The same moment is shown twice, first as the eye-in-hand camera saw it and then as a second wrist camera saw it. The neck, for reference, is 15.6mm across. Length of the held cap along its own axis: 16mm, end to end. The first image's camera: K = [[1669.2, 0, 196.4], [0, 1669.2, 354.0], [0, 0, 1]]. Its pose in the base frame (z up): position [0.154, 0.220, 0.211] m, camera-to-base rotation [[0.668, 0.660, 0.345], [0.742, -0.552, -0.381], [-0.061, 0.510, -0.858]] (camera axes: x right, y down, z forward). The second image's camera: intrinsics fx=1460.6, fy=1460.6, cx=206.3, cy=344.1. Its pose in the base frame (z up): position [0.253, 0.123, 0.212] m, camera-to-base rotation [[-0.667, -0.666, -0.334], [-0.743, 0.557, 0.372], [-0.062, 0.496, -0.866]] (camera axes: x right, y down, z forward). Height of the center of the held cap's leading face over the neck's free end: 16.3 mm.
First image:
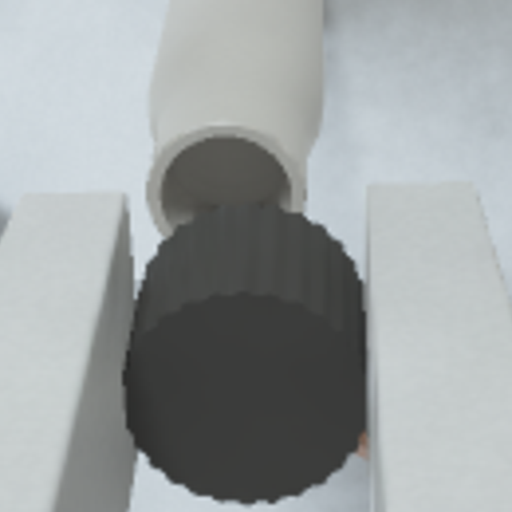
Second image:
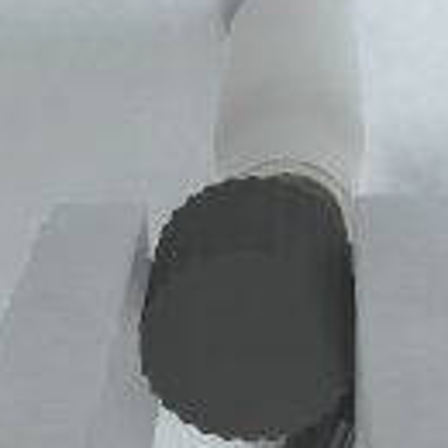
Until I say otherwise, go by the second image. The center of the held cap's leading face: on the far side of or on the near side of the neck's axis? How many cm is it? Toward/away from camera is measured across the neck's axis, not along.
0.28 cm to the near side

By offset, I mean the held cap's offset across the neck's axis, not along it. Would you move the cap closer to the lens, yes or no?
No

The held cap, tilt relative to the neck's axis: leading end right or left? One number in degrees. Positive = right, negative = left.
0
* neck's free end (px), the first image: [225, 197]
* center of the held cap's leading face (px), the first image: [251, 306]
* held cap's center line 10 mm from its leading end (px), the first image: [247, 363]
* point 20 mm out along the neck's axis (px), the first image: [215, 296]
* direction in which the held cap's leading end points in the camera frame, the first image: [0.06, -0.50, 0.86]
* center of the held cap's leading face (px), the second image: [254, 268]
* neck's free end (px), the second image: [286, 226]
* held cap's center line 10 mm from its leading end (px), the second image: [250, 316]
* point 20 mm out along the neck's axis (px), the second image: [283, 312]
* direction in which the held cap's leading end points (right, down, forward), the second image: [0.06, -0.50, 0.86]
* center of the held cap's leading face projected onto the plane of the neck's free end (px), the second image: [259, 201]
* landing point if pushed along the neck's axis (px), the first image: [257, 224]

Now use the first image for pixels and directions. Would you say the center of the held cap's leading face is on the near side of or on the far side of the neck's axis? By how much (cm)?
0.27 cm to the far side
